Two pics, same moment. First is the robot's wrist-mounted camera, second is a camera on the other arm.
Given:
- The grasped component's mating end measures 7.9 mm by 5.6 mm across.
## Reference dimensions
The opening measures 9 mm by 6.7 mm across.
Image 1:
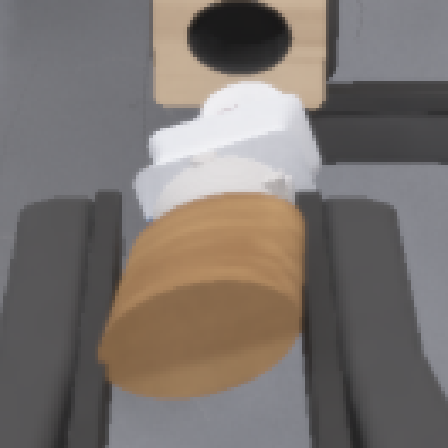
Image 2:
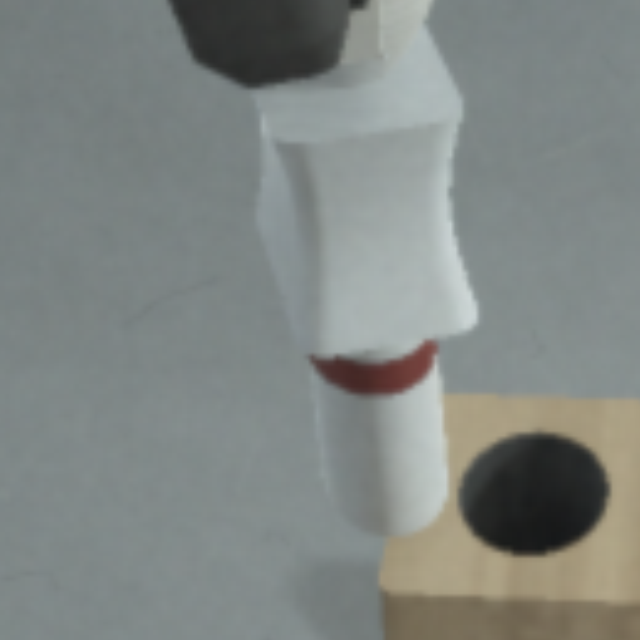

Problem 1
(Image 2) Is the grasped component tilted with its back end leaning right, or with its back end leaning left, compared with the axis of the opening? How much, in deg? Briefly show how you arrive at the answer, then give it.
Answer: Leading end at (386, 487)
10 mm back along its center line: (366, 299)
If it were straight, that would be at (373, 302)
The difference has a component of 6.5 px left
At about 23.41 px/mm, that's 6.5 / 23.41 = 0.3 mm
Its back end leans asin(0.3 / 10) = 2° that way, so its leading end points right
Final answer: Left, 2°
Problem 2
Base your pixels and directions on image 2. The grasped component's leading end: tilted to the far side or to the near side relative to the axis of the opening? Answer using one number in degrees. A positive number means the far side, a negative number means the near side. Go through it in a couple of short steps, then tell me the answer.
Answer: Leading end at (386, 487)
10 mm back along its center line: (366, 299)
If it were straight, that would be at (373, 302)
The difference has a component of 2.8 px to the far side
At about 12.93 px/mm, that's 2.8 / 12.93 = 0.2 mm
Its back end leans asin(0.2 / 10) = 1° that way, so its leading end points to the near side
Final answer: -1
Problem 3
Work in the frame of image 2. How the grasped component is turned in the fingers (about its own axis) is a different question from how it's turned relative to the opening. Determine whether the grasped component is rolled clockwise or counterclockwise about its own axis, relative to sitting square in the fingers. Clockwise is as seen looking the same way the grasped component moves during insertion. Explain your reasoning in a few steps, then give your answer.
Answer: Across its leading end, its midline runs from (327, 498) to (445, 476)
Square in the fingers, that would run from (327, 487) to (446, 488)
So it's rolled about 19° counterclockwise
Final answer: Counterclockwise
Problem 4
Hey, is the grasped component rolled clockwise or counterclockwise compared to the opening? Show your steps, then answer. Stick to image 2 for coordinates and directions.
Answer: Across its leading end, its midline runs from (327, 498) to (445, 476)
Matched to the opening, that would run from (327, 486) to (446, 488)
So it's rolled about 19° counterclockwise
Final answer: Counterclockwise
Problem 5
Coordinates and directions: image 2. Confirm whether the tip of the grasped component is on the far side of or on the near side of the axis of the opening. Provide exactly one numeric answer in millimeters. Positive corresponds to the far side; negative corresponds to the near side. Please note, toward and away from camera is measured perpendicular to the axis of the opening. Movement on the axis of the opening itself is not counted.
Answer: 0.5
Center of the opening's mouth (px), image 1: (239, 37)
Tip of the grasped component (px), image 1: (242, 112)
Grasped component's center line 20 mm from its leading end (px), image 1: (228, 189)
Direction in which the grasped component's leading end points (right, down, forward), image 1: [0.06, -0.32, 0.94]
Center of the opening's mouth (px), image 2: (533, 492)
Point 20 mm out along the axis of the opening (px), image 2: (526, 94)
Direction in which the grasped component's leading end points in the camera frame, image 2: [0.04, 0.75, 0.66]
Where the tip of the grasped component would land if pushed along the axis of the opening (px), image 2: (387, 492)
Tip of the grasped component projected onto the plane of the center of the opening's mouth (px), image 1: (243, 111)
